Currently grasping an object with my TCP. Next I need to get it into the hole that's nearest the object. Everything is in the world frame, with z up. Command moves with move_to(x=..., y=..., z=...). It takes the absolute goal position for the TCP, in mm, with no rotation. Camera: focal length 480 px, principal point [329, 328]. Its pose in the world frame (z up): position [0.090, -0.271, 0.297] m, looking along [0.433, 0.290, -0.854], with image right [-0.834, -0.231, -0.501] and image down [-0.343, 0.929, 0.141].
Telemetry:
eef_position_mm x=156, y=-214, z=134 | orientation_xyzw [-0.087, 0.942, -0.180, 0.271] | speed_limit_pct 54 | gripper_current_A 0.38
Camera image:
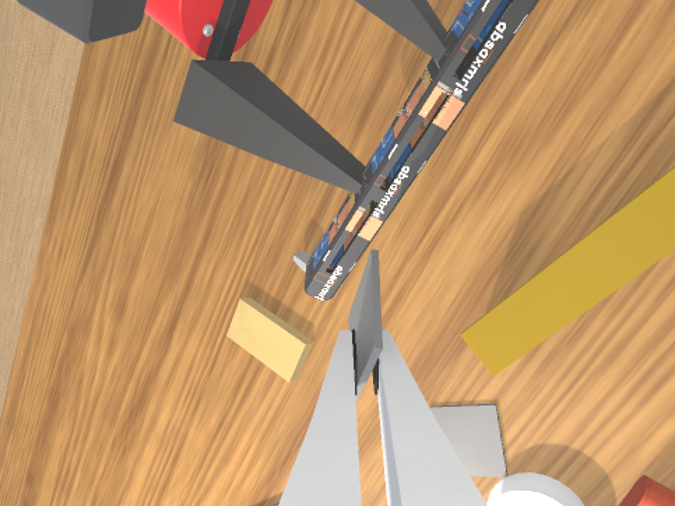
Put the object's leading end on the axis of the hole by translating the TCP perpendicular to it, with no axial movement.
move_to(x=160, y=-218, z=139)
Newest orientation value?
[-0.087, 0.942, -0.180, 0.271]
